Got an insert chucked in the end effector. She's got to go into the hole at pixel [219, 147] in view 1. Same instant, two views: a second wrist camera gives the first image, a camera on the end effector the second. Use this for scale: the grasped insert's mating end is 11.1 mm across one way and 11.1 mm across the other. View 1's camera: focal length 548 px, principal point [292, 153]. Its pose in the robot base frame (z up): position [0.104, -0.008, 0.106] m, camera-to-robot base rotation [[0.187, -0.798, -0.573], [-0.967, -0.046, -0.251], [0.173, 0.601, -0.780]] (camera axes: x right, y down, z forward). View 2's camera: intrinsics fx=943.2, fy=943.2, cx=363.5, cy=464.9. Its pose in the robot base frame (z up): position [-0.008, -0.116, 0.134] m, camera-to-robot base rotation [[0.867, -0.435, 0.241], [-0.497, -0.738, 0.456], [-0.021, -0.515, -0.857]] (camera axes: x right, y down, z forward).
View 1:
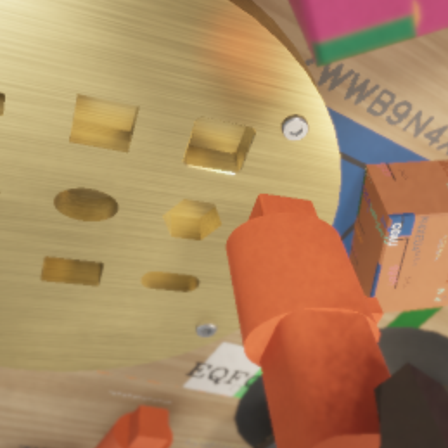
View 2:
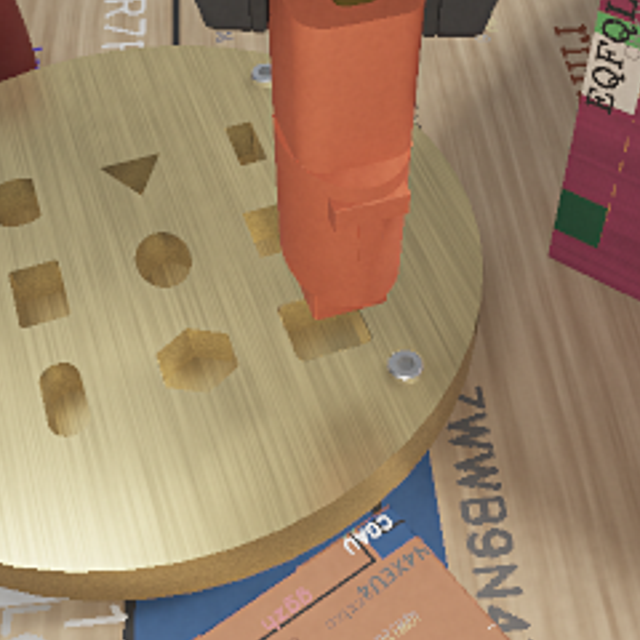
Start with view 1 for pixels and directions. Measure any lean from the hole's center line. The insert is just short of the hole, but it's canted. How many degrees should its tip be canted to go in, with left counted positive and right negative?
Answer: -3°

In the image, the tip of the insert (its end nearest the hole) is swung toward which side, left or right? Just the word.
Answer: left

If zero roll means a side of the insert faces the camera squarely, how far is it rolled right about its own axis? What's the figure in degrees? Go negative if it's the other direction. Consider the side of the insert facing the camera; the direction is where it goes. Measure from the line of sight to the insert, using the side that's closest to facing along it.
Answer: 32

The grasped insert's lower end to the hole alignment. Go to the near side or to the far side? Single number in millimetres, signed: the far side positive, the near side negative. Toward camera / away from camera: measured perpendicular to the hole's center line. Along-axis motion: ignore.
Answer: -4
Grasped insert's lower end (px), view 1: [276, 217]
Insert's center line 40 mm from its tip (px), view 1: [335, 414]
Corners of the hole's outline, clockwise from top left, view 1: [197, 116], [256, 129], [238, 174], [182, 164]
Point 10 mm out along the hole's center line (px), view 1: [222, 176]
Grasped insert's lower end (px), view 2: [338, 284]
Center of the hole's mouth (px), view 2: [324, 322]
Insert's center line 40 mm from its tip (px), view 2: [343, 37]
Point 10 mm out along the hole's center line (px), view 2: [320, 282]
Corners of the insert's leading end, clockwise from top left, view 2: [292, 266], [360, 249], [385, 302], [315, 320]
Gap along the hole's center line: 20 mm
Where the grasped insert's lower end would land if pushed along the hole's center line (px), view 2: [343, 367]
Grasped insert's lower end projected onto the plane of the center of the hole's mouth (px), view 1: [262, 155]

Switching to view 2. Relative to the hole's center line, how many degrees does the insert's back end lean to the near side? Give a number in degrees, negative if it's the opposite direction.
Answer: 1

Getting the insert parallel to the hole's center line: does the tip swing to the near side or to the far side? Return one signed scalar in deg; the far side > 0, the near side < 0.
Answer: -1
